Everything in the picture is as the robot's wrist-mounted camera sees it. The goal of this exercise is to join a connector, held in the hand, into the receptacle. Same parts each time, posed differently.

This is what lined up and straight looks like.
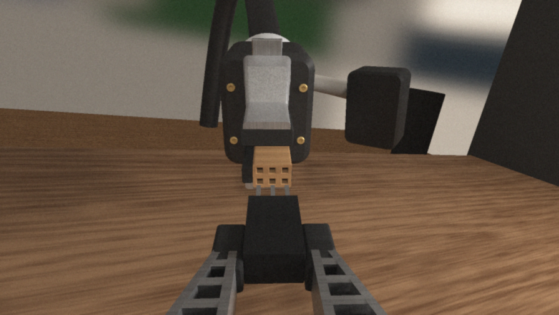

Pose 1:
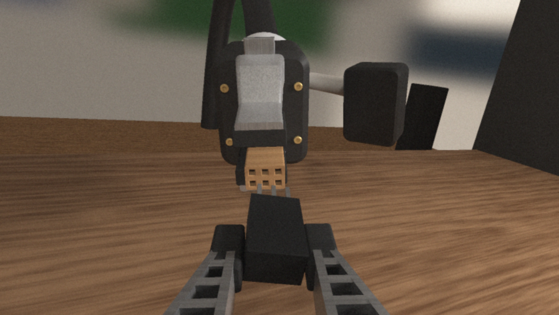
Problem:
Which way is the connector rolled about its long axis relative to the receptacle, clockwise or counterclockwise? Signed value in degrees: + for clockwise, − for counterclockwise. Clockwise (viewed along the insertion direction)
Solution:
+11
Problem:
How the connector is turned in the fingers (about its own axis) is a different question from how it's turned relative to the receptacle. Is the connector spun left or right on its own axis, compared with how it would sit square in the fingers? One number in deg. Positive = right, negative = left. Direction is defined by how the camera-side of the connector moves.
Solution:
+9
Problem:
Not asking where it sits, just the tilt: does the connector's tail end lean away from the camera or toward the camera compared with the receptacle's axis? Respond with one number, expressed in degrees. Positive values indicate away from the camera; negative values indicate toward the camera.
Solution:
0
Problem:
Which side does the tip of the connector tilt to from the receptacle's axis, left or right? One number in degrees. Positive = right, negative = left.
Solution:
-1
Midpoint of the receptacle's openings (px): [265, 178]
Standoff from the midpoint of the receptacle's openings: 8.7 mm

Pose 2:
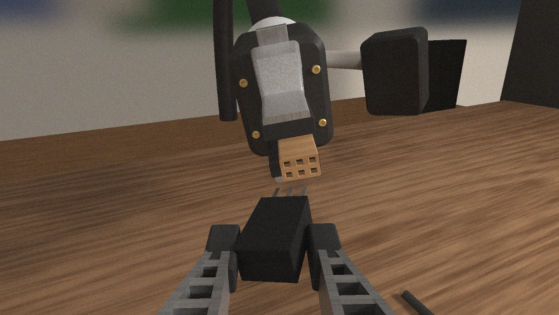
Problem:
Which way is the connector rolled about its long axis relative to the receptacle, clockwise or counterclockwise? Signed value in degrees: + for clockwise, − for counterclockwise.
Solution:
-2
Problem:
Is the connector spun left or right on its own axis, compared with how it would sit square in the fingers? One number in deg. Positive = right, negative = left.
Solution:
-12
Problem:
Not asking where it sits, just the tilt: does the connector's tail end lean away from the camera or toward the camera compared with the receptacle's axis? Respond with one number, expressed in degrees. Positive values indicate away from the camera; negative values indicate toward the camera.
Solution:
-7
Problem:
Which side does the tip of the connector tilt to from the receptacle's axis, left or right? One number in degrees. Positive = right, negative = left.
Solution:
+16
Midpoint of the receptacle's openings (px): [300, 167]
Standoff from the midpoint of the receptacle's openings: 12.9 mm

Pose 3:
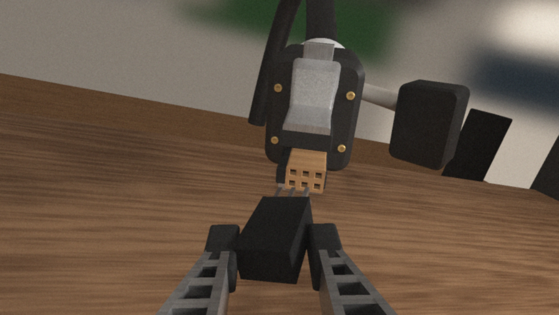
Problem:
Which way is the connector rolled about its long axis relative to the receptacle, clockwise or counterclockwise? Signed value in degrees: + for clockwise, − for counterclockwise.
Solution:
-14
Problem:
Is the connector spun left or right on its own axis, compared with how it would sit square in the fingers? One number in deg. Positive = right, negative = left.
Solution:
-11
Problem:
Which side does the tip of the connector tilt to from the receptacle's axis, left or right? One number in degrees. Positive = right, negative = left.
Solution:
+7
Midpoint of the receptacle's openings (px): [304, 179]
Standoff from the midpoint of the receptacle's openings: 11.8 mm

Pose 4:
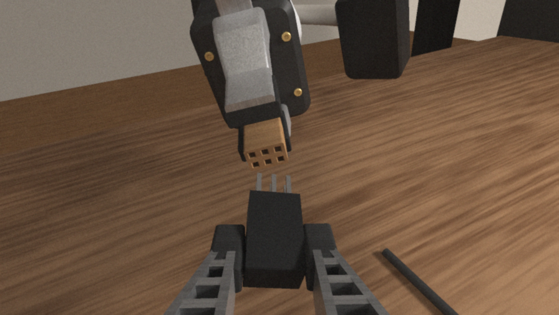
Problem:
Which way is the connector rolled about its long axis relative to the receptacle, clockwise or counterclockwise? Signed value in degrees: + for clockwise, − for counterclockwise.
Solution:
+21
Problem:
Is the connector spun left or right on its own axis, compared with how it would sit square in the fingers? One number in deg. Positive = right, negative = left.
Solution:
+7
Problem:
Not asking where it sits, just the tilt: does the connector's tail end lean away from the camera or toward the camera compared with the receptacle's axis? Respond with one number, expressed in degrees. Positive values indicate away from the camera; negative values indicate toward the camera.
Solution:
+3
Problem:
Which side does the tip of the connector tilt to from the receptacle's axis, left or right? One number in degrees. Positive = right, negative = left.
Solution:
+4
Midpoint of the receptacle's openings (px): [266, 157]
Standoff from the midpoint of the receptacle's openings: 12.6 mm

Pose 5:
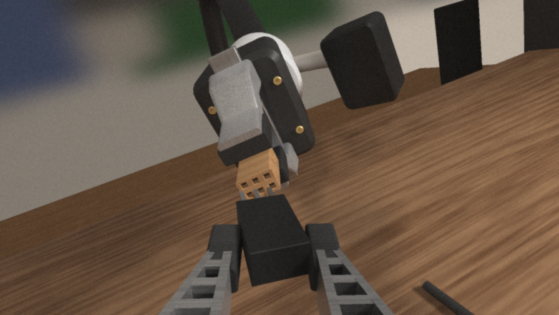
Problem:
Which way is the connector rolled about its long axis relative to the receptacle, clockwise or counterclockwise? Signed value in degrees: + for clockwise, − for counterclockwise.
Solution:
+24
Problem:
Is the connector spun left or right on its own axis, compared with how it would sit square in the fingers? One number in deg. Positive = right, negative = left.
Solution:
-2
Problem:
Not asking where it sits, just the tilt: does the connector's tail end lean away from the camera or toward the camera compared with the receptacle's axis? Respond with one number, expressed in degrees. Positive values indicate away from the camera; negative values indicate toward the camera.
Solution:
-6
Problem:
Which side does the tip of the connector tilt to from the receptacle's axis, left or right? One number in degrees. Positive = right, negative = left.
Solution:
-12
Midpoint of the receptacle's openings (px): [258, 186]
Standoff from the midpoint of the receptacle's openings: 10.9 mm

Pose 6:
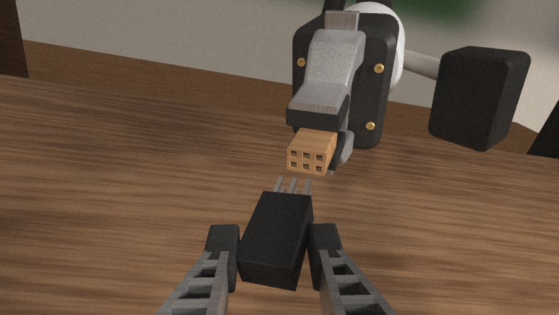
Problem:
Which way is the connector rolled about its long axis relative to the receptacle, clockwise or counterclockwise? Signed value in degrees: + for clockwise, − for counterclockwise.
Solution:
-5
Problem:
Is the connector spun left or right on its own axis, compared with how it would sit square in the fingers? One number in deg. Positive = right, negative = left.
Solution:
-10
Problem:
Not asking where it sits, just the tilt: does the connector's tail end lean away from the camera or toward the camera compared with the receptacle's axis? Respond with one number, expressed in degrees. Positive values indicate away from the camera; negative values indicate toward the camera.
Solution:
+5
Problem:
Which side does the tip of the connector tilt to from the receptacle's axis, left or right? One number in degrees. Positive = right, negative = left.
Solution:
-6
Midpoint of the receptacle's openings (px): [305, 161]
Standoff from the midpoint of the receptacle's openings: 12.6 mm
